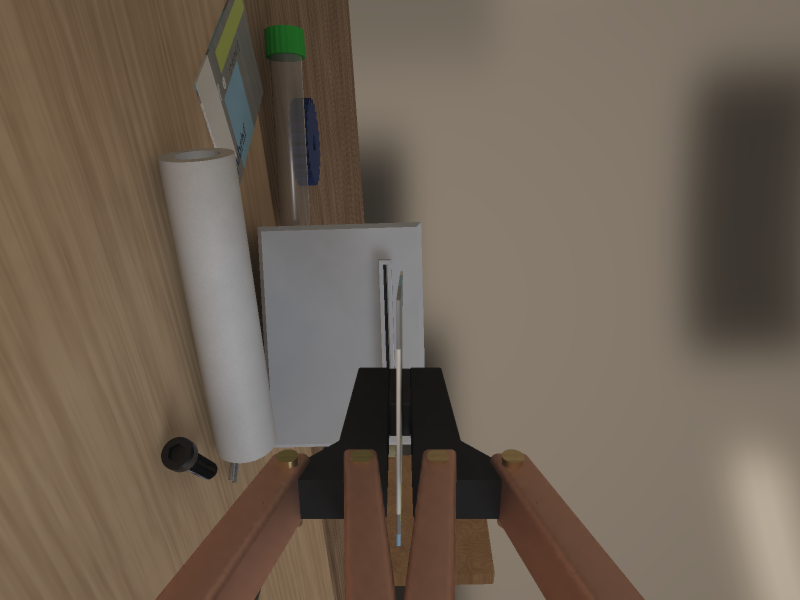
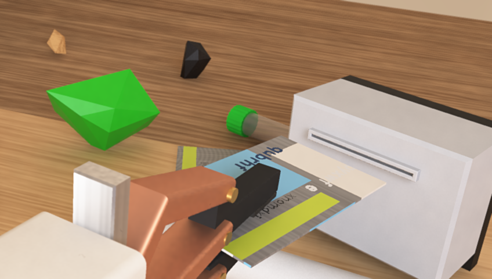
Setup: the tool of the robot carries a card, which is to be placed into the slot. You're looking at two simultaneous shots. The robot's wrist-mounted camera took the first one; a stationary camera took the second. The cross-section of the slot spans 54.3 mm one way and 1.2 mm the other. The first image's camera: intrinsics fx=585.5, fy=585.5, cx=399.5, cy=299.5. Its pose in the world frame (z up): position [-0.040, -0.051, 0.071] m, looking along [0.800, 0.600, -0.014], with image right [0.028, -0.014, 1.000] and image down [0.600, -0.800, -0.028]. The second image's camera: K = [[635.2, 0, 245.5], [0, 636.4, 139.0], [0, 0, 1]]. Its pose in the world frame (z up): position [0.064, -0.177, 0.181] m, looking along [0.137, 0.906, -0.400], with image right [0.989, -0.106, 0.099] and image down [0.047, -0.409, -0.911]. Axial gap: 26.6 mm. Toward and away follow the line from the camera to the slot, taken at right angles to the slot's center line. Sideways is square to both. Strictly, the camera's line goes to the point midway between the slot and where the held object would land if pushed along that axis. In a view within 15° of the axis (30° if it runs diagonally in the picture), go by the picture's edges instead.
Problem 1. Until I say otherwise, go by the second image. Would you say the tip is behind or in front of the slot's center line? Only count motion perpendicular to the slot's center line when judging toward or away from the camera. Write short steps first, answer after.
Tip at x=330, y=158, slot at x=358, y=154
Gap along the axis ≈ 26.6 mm
Pushed straight in, it lands at x=362, y=142
Its miss has a component of 8.7 px toward the viewer
Scale that way ≈ 1.81 px/mm
Offset = 8.7 / 1.81 = 4.8 mm
Final answer: in front

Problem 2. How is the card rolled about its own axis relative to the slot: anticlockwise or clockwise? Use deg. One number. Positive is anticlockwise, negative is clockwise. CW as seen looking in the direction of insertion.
-2

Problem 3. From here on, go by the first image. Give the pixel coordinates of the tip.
x=401, y=346

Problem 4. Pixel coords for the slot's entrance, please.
x=386, y=332

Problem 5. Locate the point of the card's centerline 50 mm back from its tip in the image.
x=400, y=382

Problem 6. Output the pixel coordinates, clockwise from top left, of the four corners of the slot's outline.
x=383, y=267, x=386, y=267, x=390, y=395, x=387, y=395

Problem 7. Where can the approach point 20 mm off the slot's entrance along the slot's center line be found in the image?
x=384, y=341

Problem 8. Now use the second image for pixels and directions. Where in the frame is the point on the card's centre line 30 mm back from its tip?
x=289, y=179

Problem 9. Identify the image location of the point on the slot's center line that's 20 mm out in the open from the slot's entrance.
x=335, y=166

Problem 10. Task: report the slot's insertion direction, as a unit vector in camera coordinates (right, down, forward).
[0.64, -0.25, 0.72]

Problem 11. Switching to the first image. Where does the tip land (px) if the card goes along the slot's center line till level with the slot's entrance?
x=402, y=333
